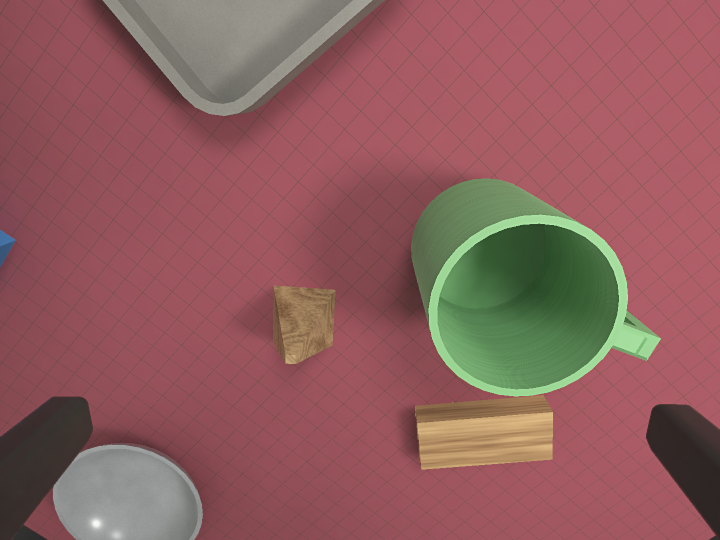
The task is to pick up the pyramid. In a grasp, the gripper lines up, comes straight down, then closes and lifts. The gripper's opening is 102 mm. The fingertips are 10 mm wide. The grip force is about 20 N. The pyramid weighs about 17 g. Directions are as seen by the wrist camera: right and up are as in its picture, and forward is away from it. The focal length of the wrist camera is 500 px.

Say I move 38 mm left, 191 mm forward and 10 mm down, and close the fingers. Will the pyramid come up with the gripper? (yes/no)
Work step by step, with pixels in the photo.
Open fingertips: (204, 335) and (385, 336)
Their height above the table: 26 mm
Way in: clear.
The fingers overlap it by 28 mm from their tips.
Width at the pads: 21 mm
Once gripped, the pads press on it about 15° from head-on.
Weight: about 17 g
Center of mass: (300, 327), 1 mm horizontally from the middle of where it's gripped
The pads can hold that.
Answer: yes

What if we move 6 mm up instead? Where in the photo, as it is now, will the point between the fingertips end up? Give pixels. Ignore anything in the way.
(367, 384)

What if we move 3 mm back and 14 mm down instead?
(367, 503)

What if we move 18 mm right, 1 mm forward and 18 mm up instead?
(466, 321)
